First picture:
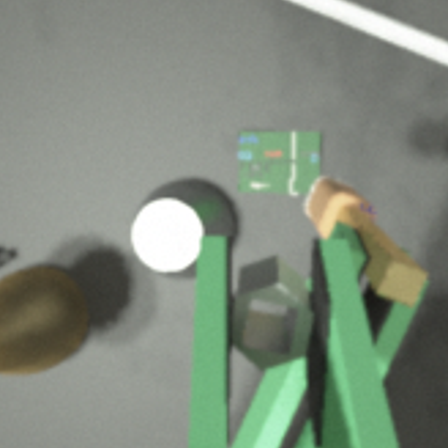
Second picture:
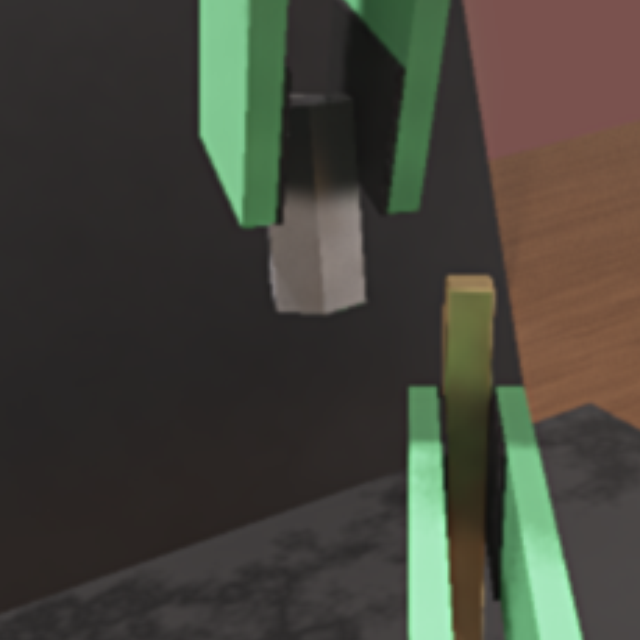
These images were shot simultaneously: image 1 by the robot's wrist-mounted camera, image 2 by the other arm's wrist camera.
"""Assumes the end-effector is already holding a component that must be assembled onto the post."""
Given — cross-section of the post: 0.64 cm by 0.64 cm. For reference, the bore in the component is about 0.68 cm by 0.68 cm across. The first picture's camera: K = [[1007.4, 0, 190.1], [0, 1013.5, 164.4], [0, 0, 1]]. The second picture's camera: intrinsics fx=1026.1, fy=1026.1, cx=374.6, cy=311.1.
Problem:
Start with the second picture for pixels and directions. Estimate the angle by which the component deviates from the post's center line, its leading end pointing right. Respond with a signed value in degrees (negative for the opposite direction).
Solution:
3
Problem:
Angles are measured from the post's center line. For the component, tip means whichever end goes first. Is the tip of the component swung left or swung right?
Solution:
It's swung right.
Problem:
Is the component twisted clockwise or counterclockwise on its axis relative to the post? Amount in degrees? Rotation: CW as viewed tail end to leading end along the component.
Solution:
Counterclockwise, 12°
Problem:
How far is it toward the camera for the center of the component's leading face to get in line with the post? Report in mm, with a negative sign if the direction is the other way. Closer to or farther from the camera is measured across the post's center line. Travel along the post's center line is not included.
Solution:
-10
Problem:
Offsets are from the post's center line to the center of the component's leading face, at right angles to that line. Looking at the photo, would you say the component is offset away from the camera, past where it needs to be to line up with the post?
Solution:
No
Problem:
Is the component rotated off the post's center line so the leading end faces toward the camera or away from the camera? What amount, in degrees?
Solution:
0°
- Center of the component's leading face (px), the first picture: [269, 292]
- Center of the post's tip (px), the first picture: [403, 283]
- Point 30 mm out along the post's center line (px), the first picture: [444, 330]
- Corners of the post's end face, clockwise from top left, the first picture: [394, 261], [425, 275], [411, 305], [380, 292]
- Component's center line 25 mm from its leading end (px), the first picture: [270, 327]
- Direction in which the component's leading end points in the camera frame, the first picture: [0.07, -0.07, 1.00]
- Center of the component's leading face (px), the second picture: [318, 300]
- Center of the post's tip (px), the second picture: [469, 281]
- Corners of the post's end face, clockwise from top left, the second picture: [447, 275], [487, 275], [491, 287], [449, 287]
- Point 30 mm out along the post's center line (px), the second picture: [474, 55]
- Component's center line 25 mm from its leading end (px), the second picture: [303, 102]
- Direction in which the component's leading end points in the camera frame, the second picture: [0.06, 0.95, 0.32]
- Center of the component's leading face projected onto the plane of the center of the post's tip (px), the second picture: [318, 304]
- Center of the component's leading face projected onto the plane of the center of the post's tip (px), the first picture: [269, 291]
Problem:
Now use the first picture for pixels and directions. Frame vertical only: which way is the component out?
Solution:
Toward the bottom
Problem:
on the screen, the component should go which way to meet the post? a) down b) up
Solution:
b
